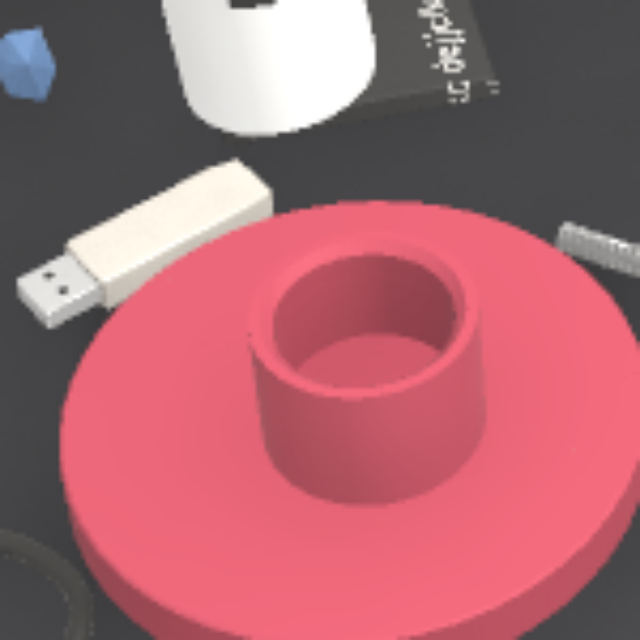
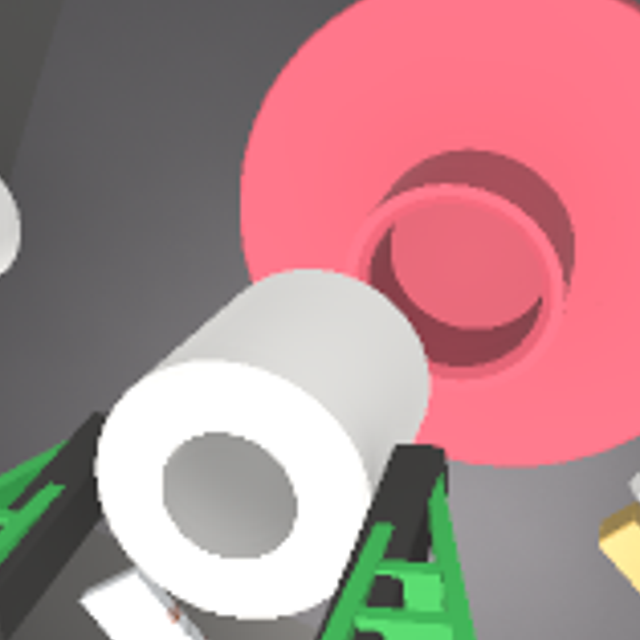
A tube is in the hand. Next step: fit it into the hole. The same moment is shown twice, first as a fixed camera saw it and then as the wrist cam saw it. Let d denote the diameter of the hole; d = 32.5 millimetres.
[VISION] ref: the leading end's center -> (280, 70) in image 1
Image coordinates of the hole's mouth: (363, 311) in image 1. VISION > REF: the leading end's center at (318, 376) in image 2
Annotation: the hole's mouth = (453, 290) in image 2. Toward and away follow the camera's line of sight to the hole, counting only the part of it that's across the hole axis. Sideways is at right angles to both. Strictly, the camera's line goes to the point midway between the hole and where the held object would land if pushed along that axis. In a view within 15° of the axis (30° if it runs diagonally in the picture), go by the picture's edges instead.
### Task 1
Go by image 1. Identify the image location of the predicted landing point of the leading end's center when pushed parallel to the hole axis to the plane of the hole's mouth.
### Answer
(314, 352)
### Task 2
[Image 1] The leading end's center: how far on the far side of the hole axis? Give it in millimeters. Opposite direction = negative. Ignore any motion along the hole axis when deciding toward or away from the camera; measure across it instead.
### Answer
-8
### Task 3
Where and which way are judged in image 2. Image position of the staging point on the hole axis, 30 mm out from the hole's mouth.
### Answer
(424, 349)
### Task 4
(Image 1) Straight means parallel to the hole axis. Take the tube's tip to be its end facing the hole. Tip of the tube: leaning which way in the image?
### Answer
Right
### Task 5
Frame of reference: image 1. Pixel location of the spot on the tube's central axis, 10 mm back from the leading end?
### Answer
(269, 22)
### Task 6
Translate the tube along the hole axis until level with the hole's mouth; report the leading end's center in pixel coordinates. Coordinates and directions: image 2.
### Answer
(405, 242)
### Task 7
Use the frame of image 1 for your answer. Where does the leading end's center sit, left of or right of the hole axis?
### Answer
Left
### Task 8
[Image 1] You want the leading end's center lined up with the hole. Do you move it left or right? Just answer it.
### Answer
Right
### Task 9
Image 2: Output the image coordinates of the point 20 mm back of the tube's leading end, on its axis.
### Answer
(283, 423)
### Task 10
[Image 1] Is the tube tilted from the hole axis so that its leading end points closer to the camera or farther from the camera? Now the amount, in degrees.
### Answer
2.1° closer
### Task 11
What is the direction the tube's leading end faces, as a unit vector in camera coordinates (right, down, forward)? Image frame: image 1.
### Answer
[0.12, 0.82, 0.55]
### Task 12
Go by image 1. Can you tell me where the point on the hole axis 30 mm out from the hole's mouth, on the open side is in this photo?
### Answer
(349, 186)
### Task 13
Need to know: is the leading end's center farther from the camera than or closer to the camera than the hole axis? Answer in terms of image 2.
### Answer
Closer
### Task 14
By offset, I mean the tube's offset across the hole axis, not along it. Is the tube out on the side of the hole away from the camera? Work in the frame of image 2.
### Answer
No
